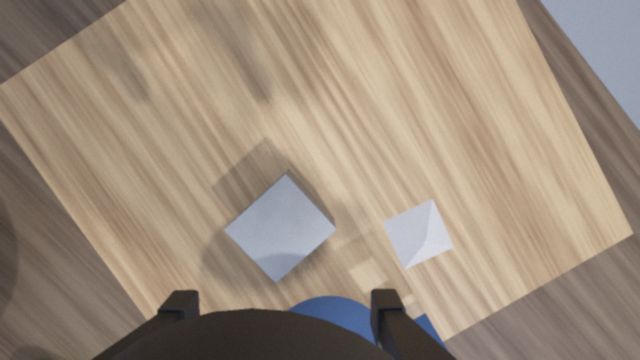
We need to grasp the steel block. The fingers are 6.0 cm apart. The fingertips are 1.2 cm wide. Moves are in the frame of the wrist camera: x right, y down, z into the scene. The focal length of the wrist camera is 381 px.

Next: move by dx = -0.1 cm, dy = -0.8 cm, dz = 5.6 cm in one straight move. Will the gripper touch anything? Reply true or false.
false
